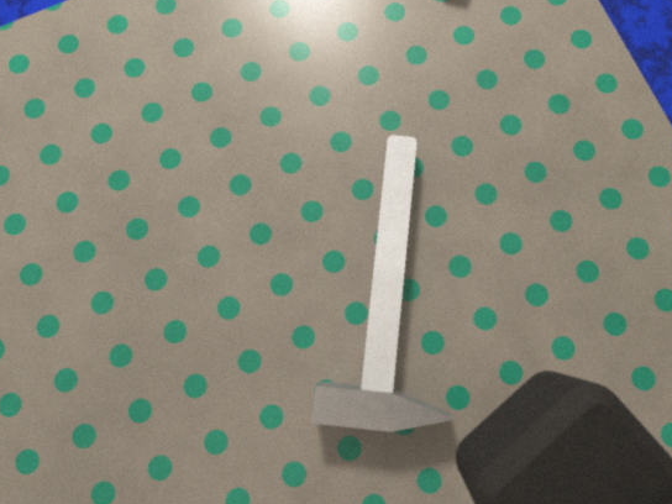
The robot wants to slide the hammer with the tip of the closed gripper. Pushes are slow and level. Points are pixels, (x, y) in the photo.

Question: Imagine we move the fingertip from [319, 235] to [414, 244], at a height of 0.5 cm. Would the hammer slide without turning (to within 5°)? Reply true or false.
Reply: false
